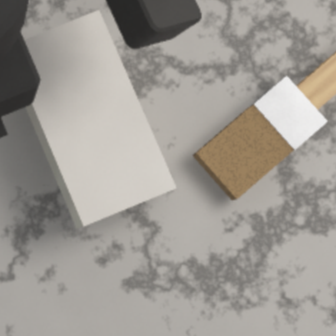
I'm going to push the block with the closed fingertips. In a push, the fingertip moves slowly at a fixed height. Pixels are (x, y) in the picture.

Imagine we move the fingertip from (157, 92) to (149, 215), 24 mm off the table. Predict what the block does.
It slides, and turns clockwise by about 15° (seen from above).
